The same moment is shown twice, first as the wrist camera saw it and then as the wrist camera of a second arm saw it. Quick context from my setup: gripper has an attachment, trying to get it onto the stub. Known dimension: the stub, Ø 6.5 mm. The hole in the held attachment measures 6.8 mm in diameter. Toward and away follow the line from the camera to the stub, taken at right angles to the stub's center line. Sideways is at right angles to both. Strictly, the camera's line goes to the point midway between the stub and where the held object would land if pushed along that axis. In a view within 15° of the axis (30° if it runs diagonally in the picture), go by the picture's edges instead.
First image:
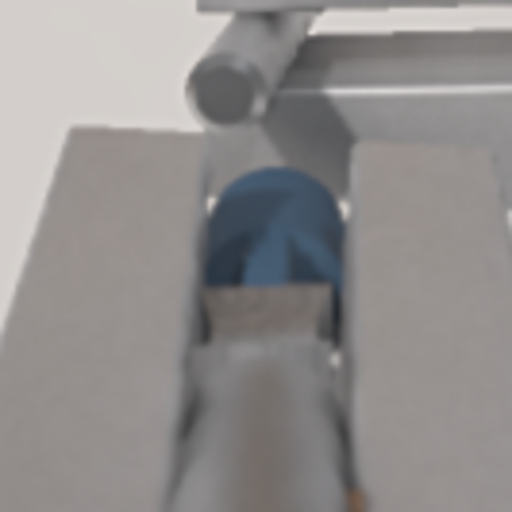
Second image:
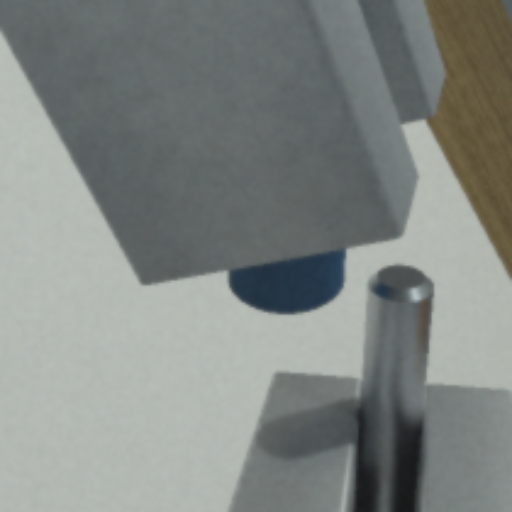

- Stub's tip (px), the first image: [224, 96]
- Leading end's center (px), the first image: [276, 235]
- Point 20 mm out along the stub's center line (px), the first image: [174, 171]
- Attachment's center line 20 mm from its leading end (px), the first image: [271, 332]
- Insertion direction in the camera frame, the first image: [0.13, -0.10, 0.99]
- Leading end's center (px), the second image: [286, 280]
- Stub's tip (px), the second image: [401, 276]
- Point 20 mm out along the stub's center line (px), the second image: [415, 80]
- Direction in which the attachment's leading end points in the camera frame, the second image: [-0.04, 0.84, 0.53]
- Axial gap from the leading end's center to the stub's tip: 0.8 mm
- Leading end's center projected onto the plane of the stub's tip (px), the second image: [286, 287]
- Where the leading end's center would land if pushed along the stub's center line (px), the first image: [277, 231]
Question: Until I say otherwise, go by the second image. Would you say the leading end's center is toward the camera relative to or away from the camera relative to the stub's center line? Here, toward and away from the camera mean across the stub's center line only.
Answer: Toward
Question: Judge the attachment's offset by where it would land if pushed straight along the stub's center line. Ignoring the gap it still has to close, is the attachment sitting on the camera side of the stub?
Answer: Yes
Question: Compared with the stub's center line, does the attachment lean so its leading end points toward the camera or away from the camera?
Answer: Away
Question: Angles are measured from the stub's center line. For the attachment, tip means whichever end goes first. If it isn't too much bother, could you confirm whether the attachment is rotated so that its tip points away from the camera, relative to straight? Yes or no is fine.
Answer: Yes
